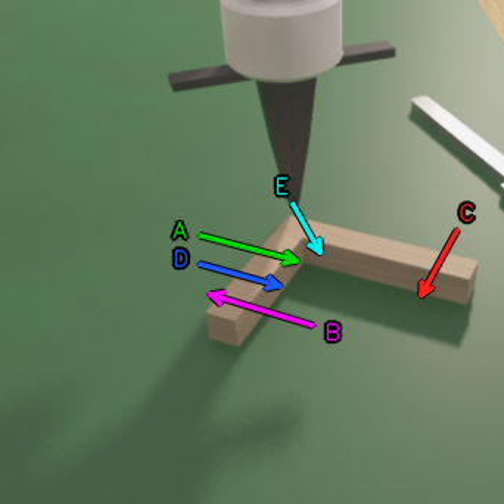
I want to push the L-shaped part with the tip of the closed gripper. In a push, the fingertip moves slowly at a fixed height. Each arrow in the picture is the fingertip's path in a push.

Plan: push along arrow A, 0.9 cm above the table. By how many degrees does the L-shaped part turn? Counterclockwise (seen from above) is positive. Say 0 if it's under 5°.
0

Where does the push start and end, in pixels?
From [200, 235] to [296, 260]
